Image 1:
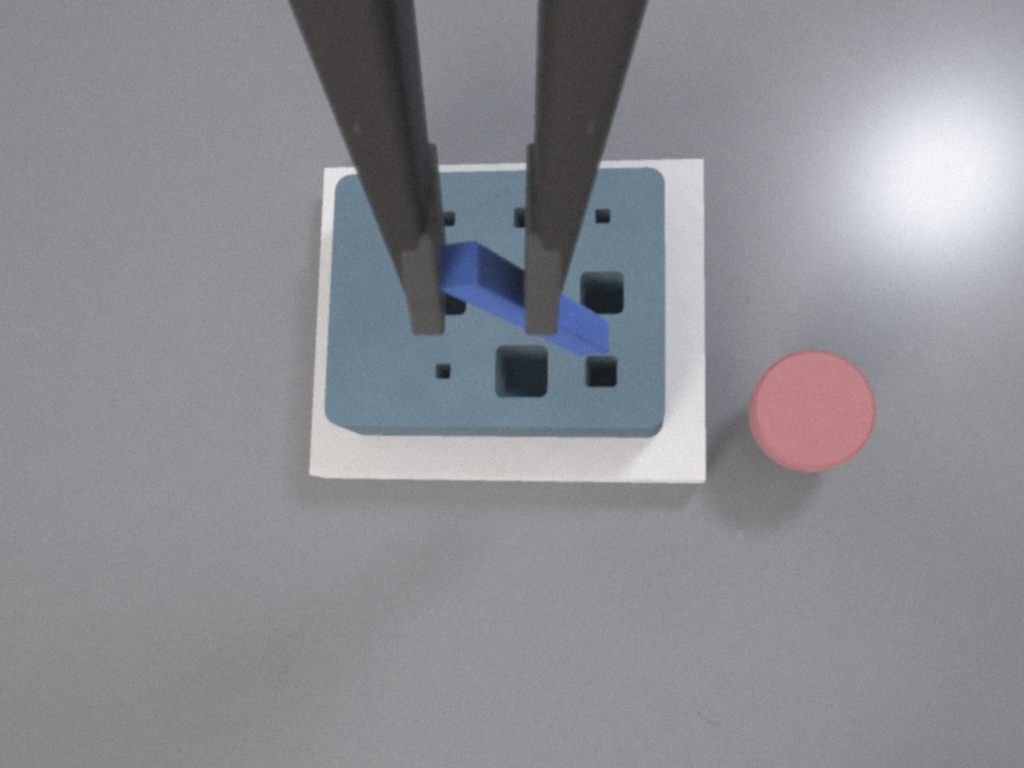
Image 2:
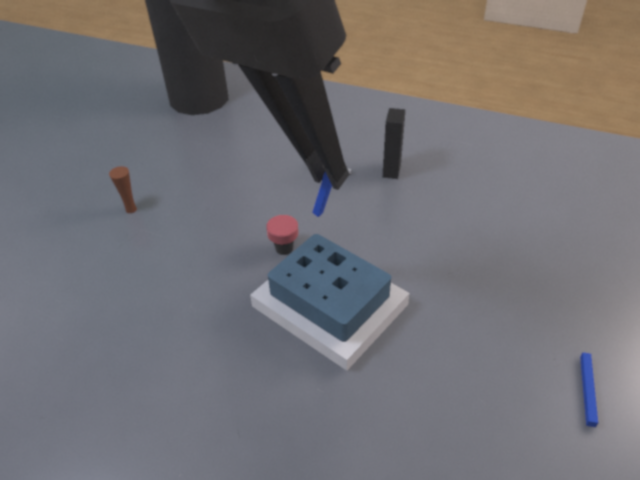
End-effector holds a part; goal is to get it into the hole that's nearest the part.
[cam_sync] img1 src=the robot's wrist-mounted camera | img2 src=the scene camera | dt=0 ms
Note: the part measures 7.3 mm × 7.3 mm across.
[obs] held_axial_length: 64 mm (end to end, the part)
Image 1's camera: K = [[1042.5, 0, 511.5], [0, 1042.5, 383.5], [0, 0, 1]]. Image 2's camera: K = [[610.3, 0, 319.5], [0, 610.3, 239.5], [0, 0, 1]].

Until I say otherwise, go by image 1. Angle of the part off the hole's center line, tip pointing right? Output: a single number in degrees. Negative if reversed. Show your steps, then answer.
Tip at [592, 338]
50 mm back along its center line: [494, 285]
If it were straight, that would be at [578, 279]
The difference has a component of 84.8 px left
At about 5.98 px/mm, that's 84.8 / 5.98 = 14.2 mm
Its tail end leans asin(14.2 / 50) = 16° that way, so its tip points right
=> 16
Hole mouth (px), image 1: [601, 371]
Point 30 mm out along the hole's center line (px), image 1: [595, 349]
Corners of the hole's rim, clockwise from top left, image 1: [585, 355], [617, 355], [617, 387], [585, 386]
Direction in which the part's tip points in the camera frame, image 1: [0.40, 0.14, 0.91]
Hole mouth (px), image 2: [318, 248]
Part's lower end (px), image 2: [317, 212]
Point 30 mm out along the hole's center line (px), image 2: [318, 224]
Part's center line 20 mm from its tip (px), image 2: [322, 198]
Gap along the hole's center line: 43.9 mm
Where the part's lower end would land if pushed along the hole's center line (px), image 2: [319, 248]
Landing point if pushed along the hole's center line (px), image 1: [601, 371]

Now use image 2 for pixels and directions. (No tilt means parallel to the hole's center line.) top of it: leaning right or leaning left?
right
